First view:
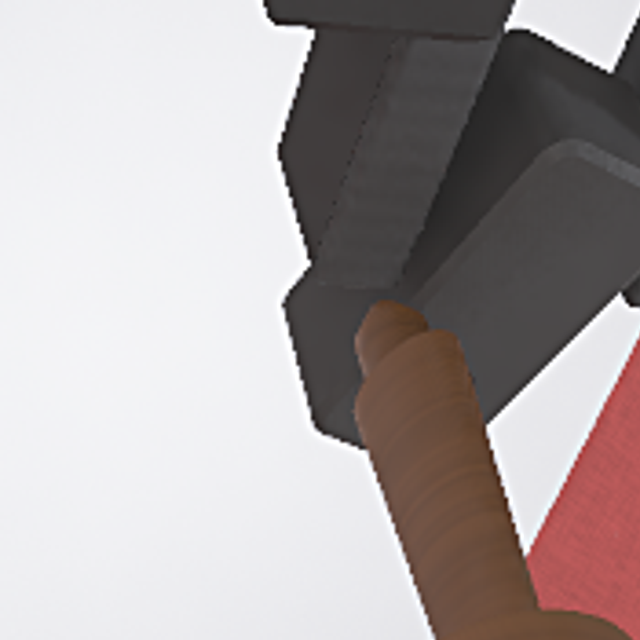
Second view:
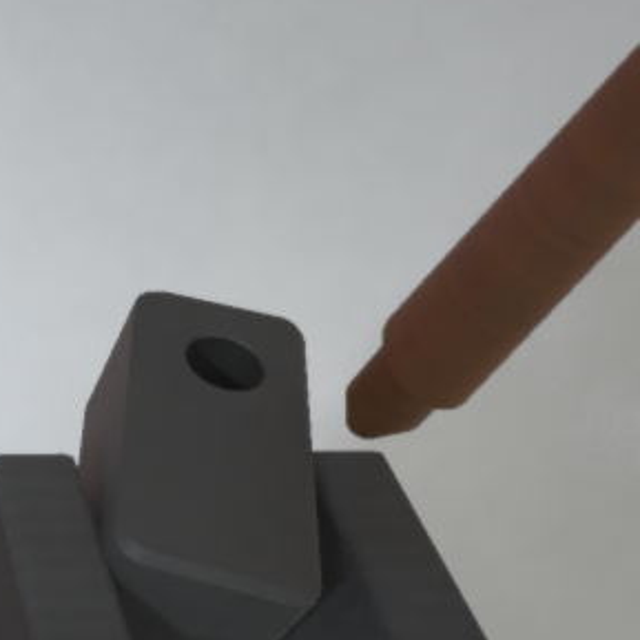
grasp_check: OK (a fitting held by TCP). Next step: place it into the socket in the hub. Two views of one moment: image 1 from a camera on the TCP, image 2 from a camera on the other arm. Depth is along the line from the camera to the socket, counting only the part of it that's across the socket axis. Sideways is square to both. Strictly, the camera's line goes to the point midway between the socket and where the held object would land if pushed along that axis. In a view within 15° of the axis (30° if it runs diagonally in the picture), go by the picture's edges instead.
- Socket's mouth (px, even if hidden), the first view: (431, 390)
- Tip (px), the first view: (383, 313)
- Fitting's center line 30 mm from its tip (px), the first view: (475, 591)
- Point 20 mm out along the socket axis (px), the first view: (491, 569)
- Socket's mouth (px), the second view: (225, 361)
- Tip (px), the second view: (362, 427)
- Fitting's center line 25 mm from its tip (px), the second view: (597, 173)
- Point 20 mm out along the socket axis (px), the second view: (343, 168)
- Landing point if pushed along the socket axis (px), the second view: (352, 438)
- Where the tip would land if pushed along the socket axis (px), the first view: (379, 301)
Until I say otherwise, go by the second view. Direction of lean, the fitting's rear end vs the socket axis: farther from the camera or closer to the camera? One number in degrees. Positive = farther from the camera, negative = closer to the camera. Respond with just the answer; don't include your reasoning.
-0.8
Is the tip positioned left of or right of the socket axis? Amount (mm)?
Right, 10.8 mm
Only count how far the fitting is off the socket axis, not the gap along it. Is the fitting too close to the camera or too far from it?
Too close
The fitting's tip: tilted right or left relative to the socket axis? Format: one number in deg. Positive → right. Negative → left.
-2.1
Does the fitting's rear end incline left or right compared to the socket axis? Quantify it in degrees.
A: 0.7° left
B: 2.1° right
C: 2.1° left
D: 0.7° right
B
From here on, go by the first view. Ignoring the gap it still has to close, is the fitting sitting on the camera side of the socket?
Yes
